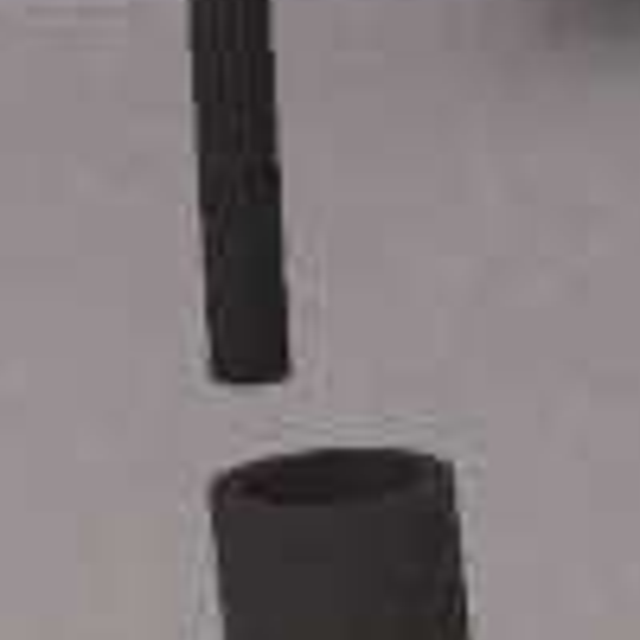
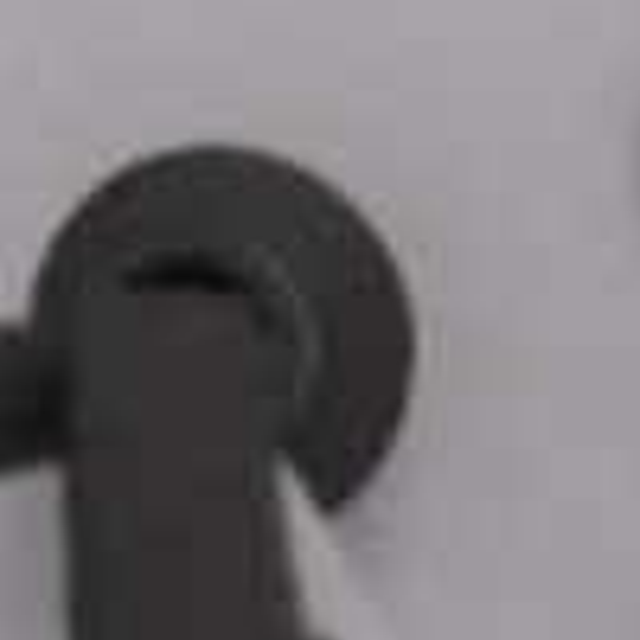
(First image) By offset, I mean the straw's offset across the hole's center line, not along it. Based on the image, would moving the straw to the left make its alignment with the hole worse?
Yes
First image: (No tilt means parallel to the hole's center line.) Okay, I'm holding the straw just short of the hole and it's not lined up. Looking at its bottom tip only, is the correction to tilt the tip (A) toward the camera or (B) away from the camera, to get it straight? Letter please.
A
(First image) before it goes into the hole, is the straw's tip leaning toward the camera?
no
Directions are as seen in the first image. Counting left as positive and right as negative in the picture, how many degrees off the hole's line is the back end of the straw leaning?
-2.7°
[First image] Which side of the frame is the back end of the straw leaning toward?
Right
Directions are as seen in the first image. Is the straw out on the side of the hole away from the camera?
Yes
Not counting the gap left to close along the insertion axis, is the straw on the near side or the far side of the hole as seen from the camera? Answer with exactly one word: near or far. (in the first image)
far
